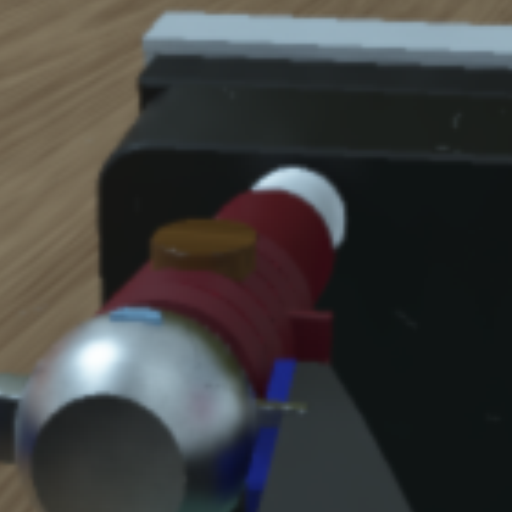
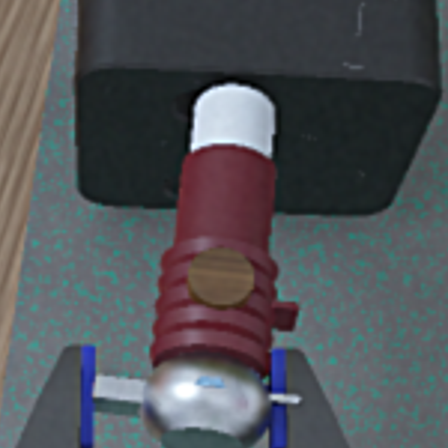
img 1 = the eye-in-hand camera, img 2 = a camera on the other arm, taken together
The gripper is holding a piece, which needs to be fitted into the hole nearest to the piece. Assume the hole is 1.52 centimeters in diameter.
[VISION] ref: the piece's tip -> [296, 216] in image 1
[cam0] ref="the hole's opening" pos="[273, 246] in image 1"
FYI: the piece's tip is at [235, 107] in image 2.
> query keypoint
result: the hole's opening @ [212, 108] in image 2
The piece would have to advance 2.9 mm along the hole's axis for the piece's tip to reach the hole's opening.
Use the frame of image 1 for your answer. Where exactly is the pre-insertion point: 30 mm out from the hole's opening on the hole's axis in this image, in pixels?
[230, 368]
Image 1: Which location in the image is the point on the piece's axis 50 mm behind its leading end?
[179, 375]
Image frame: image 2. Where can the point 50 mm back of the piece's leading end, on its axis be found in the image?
[211, 346]
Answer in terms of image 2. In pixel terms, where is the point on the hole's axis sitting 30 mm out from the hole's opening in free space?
[209, 254]
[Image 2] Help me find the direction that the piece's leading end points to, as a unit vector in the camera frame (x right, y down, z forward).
[0.11, -0.83, 0.54]
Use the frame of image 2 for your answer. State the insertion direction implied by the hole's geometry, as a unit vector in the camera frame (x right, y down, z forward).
[0.03, -0.92, 0.40]
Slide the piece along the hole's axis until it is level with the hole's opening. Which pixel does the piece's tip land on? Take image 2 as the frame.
[235, 93]
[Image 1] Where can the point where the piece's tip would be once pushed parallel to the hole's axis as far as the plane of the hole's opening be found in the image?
[299, 207]
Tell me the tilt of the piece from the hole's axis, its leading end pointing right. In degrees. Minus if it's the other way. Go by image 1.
7
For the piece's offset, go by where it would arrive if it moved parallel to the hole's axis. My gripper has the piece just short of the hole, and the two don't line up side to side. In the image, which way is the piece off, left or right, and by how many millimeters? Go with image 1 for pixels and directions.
Right, 1.8 mm
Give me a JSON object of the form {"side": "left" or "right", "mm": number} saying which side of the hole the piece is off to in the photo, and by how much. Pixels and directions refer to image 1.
{"side": "right", "mm": 1.8}
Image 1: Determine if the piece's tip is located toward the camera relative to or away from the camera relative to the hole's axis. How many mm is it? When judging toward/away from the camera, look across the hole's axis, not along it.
Toward, 7.4 mm
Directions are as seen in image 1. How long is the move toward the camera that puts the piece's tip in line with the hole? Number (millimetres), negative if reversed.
-7.4
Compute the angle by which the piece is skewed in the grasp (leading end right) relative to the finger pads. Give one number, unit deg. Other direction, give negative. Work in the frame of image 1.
6
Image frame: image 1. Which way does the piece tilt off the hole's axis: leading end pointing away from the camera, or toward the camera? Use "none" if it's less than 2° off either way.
Away
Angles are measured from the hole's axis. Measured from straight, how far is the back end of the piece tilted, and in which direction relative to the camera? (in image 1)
7°, toward the camera
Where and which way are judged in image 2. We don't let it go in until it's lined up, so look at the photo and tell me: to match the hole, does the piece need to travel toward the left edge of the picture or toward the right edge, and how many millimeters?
Toward the left edge, 4.3 mm
